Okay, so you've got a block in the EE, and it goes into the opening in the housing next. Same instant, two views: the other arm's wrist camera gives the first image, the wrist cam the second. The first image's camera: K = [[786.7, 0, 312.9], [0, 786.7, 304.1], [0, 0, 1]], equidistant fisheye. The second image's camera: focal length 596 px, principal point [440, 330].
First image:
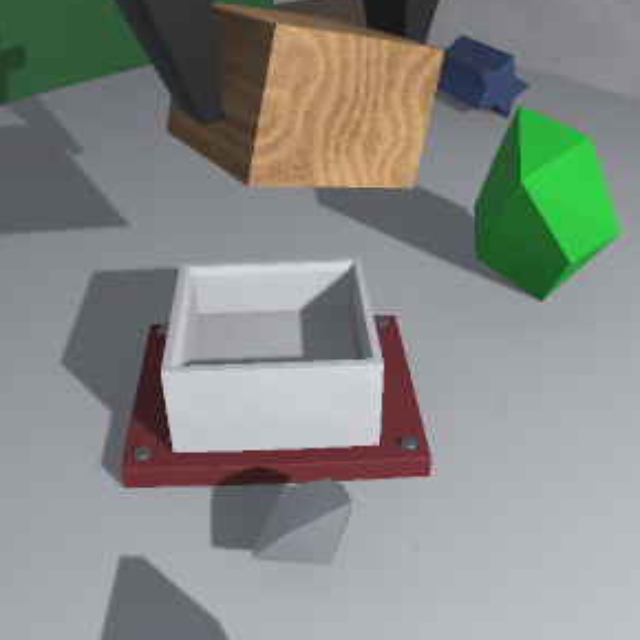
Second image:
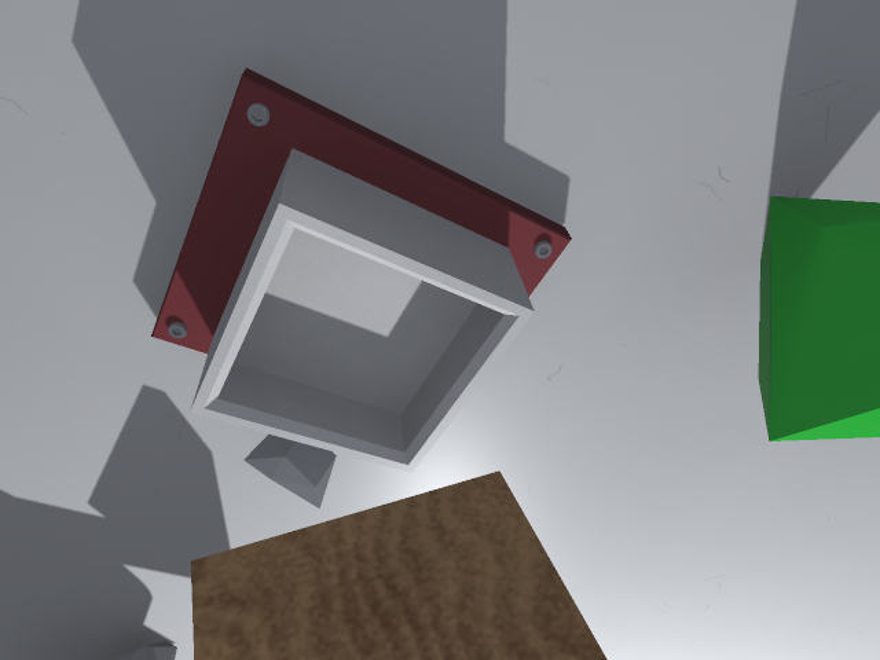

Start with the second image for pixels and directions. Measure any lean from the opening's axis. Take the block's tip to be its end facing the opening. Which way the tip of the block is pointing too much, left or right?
It points too much to the left.

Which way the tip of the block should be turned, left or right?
It should be turned to the right.

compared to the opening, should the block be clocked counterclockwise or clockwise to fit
clockwise

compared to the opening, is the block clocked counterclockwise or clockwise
counterclockwise

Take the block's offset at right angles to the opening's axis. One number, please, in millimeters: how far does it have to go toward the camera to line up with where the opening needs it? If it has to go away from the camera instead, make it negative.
+9.7 mm

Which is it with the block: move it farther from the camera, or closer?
Move it closer to the camera, 9.7 mm.

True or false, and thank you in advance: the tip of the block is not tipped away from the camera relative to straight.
False

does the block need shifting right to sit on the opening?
no

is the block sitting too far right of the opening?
yes
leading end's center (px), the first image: [285, 158]
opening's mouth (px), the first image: [271, 308]
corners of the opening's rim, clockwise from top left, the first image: [193, 270], [347, 264], [364, 354], [179, 361]
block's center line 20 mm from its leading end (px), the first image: [300, 77]
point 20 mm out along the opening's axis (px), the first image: [268, 245]
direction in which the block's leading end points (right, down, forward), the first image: [-0.19, 0.90, 0.40]
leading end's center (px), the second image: [366, 596]
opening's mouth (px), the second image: [358, 363]
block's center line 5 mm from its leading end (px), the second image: [374, 624]
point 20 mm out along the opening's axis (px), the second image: [358, 430]
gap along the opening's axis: 48.0 mm
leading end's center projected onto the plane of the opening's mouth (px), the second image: [363, 395]
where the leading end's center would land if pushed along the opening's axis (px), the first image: [290, 324]

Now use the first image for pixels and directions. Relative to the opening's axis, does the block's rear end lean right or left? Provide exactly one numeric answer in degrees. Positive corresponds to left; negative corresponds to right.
-11.8

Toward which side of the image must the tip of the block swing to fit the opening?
Right
